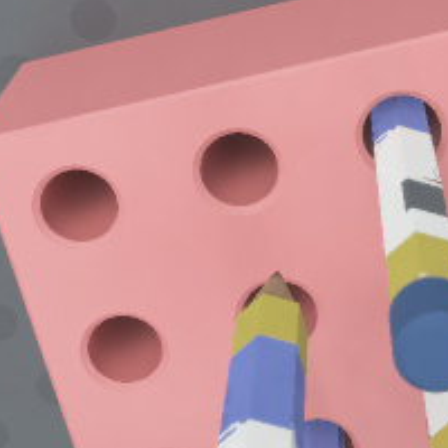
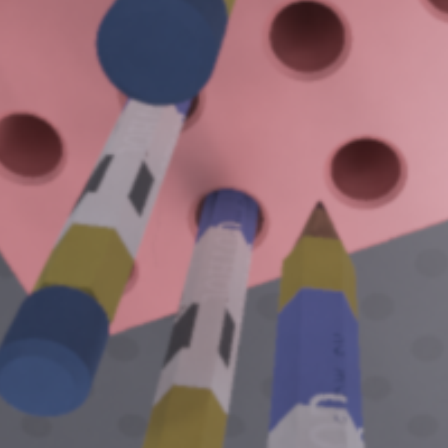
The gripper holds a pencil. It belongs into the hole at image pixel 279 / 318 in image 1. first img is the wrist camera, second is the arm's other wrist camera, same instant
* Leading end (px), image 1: (277, 274)
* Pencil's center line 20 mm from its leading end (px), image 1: (269, 350)
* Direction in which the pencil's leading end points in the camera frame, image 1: [0.00, -0.34, 0.94]
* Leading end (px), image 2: (319, 203)
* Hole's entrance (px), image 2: (307, 39)
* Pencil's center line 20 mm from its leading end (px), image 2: (318, 294)
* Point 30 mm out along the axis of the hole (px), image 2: (298, 132)
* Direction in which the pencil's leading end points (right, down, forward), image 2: [-0.01, -0.47, 0.88]
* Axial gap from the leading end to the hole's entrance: 18.7 mm
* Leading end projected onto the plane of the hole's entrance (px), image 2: (321, 139)
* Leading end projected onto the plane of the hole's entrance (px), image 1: (281, 215)
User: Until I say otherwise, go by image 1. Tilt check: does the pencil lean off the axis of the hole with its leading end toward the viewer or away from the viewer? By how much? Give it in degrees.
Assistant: 0°
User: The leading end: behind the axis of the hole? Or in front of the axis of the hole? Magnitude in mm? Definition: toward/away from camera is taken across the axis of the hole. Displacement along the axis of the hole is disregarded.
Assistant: In front, 15.3 mm
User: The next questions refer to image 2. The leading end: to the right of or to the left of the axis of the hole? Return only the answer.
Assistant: Right
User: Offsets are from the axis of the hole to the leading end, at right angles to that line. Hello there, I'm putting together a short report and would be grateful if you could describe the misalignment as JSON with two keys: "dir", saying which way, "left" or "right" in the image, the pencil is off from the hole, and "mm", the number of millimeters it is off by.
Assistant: {"dir": "right", "mm": 2.9}
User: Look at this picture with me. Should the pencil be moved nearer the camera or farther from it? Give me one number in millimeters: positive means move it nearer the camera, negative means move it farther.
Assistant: +15.1 mm
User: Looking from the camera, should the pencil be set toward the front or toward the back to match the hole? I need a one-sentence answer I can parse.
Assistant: It should be set toward the front.
